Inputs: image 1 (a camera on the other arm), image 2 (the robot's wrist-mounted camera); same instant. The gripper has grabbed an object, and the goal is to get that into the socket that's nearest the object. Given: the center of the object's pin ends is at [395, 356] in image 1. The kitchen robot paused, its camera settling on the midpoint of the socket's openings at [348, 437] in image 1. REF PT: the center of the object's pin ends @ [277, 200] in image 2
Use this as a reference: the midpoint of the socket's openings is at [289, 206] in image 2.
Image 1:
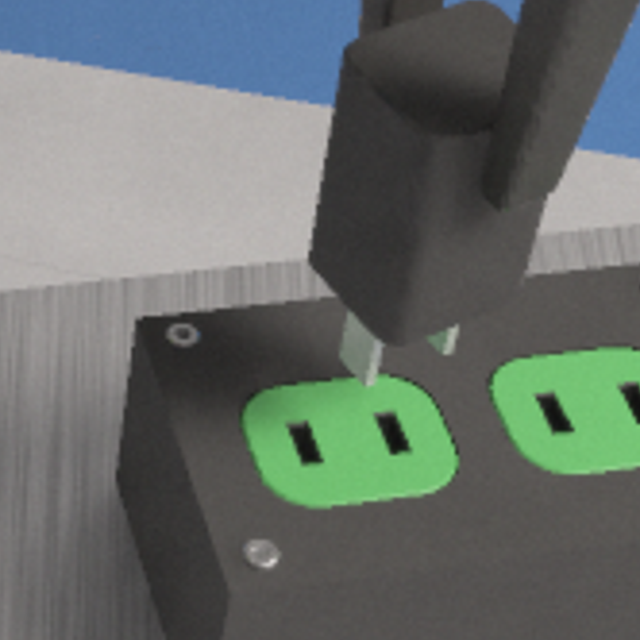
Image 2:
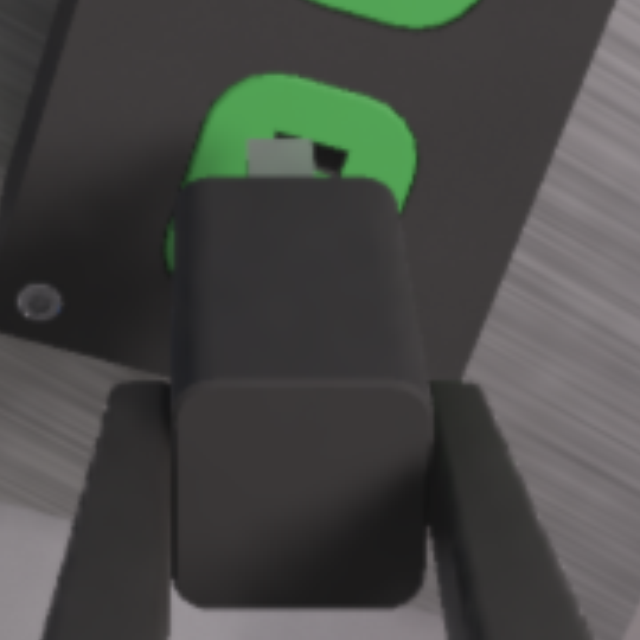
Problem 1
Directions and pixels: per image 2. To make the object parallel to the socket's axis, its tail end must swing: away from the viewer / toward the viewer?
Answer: toward
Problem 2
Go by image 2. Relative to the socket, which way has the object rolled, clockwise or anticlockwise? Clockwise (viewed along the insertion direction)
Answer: anticlockwise
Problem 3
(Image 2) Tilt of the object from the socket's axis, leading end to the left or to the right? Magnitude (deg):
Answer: 0°
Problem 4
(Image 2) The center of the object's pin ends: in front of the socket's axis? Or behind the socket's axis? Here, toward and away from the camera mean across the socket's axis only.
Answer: in front
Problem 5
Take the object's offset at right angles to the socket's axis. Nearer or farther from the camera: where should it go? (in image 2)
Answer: farther
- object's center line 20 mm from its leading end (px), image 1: [419, 248]
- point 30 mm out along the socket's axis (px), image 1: [388, 277]
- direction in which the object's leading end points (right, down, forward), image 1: [-0.03, 0.62, 0.78]
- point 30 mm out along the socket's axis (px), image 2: [300, 353]
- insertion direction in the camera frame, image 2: [0.01, -0.39, 0.92]
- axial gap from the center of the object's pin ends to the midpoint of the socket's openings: 11 mm
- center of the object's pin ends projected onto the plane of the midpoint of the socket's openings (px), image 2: [274, 151]
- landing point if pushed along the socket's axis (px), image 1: [380, 415]
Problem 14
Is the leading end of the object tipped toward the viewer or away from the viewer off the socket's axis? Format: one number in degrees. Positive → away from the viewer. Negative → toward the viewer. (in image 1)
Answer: +2
